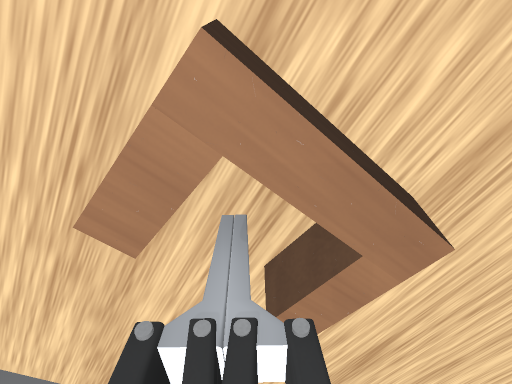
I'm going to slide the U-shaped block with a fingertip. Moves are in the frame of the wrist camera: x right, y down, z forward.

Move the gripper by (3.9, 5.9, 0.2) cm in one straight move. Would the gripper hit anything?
Yes

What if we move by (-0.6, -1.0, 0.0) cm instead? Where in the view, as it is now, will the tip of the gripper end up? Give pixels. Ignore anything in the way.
(221, 209)

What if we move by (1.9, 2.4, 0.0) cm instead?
(279, 289)

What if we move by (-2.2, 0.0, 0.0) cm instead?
(184, 232)

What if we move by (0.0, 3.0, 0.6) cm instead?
(236, 297)

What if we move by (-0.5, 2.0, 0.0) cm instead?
(223, 278)

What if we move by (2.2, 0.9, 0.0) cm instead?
(286, 253)
